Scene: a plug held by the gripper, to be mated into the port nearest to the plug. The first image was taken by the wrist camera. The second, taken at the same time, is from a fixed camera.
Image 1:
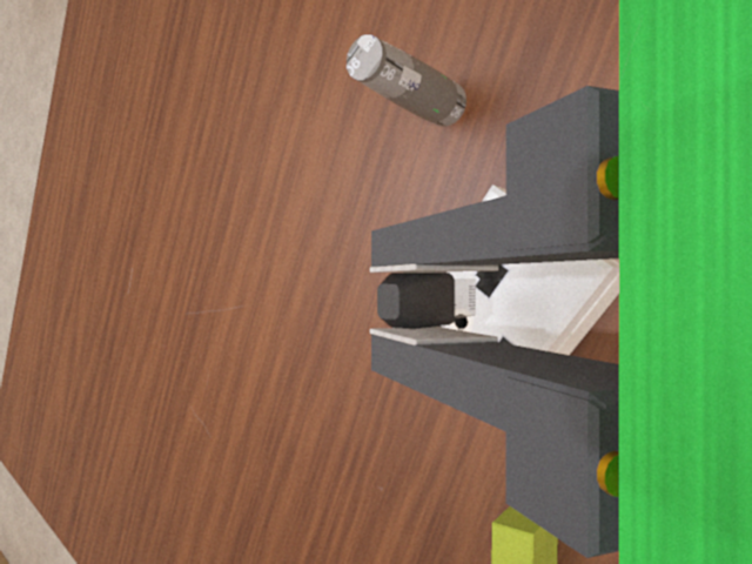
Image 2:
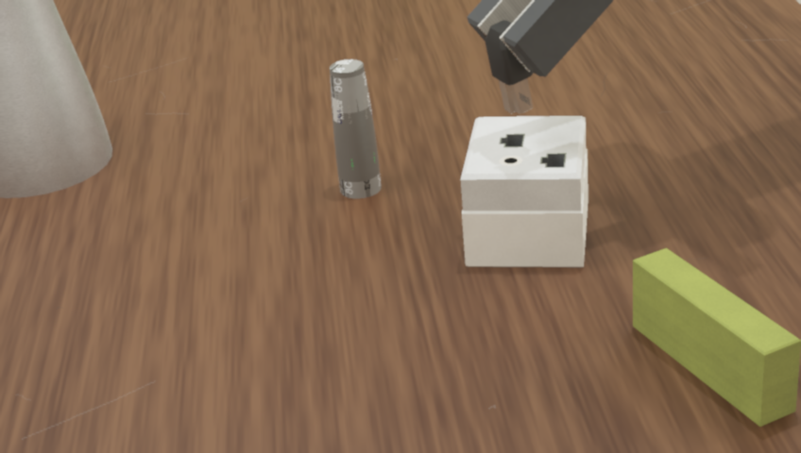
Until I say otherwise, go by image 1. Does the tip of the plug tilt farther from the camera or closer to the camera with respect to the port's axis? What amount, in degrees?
closer, 9°
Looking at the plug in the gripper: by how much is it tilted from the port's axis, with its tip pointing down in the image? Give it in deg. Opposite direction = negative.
0
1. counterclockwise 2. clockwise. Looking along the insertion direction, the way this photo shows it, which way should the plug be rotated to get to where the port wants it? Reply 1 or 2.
2
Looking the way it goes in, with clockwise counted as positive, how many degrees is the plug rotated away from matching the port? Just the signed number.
-37
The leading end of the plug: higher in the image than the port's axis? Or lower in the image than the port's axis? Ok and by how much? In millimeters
lower, 5.8 mm
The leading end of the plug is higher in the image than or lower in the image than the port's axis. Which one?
lower
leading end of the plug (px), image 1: [467, 297]
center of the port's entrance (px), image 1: [491, 278]
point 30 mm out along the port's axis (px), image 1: [451, 278]
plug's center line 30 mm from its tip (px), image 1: [405, 300]
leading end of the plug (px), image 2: [518, 106]
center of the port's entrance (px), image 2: [514, 140]
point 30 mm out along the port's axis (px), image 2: [511, 75]
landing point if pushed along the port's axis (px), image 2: [520, 145]
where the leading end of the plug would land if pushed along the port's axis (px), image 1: [490, 295]
